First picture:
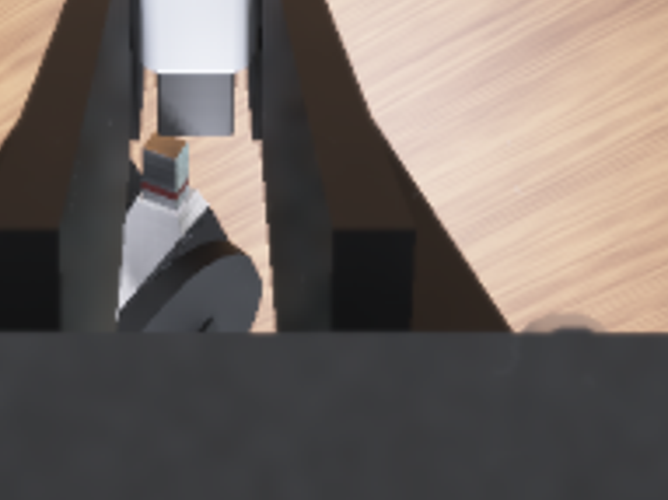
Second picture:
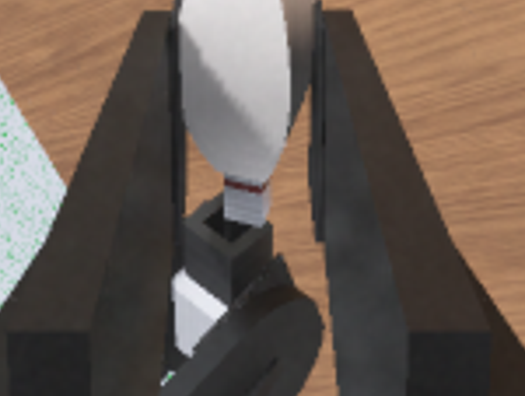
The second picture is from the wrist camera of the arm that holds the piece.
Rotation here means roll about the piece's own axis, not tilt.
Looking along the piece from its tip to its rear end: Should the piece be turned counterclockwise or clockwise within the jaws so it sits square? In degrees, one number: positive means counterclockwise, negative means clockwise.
-18
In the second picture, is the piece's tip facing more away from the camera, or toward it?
Away
